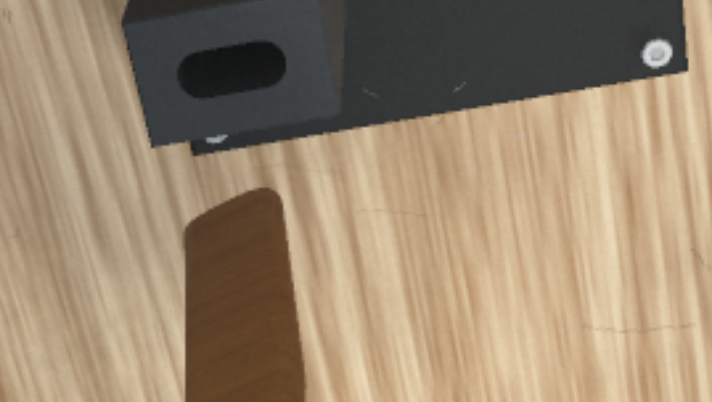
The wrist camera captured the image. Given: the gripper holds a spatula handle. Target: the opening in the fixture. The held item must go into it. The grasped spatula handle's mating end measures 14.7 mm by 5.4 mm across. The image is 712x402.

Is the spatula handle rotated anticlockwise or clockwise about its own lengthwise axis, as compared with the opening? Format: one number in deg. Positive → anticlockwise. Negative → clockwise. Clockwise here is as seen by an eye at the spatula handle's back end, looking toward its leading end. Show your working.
Across its leading end, its midline runs from (205, 223) to (260, 196)
Matched to the opening, that would run from (202, 216) to (263, 203)
So it's rolled about 15° anticlockwise
Answer: +15
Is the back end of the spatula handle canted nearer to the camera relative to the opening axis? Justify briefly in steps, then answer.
If it were straight, the spatula handle would be seen about 25° from end-on
It's seen about 21° from end-on
Its back end leans 25 - 21 = 4° nearer to the camera, so its leading end points further from the camera
Answer: Yes
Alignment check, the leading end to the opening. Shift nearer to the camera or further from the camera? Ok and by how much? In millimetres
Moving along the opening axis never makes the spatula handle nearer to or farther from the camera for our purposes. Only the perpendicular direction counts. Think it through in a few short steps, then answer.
Leading end at (232, 210), opening at (231, 69)
Gap along the axis ≈ 29.4 mm
Pushed straight in, it lands at (245, 128)
Its miss has a component of 55.7 px further from the camera
Scale that way ≈ 6.2 px/mm
Offset = 55.7 / 6.2 = 9.0 mm
Answer: 9.0 mm nearer
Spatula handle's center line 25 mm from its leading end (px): (237, 278)
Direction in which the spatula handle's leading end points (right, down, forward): [0.01, -0.49, 0.87]
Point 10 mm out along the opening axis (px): (227, 94)
